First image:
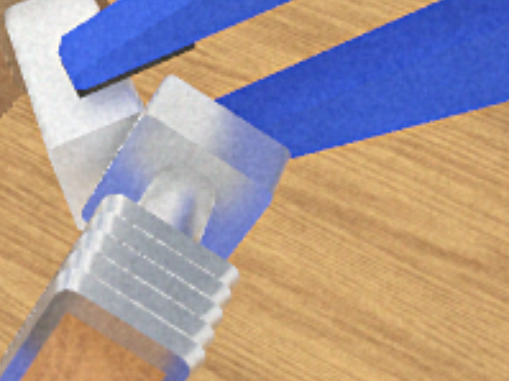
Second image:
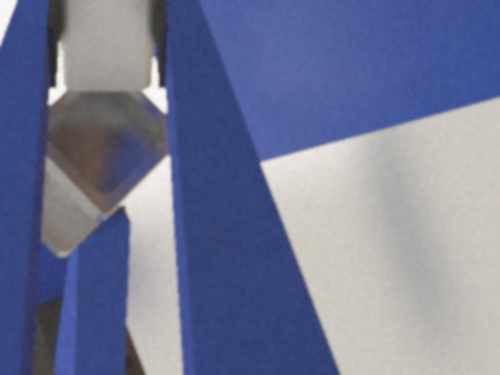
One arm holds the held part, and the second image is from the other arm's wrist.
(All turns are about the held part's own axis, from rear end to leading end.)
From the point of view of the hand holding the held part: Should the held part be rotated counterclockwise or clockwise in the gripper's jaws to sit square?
Counterclockwise
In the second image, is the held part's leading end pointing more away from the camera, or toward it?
Toward
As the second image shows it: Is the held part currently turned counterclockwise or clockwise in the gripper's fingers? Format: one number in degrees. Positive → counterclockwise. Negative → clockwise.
25
